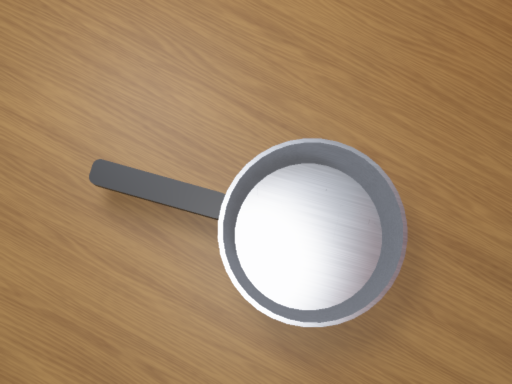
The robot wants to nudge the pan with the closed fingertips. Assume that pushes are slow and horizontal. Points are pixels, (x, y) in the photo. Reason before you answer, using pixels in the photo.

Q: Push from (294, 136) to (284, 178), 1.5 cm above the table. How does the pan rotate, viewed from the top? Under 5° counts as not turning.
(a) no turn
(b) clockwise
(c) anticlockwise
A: Center of mass: (301, 232)
Looking along the push, its line passes 2.6 cm right of the center of mass.
Pushing on the right turns it counterclockwise.
Answer: c
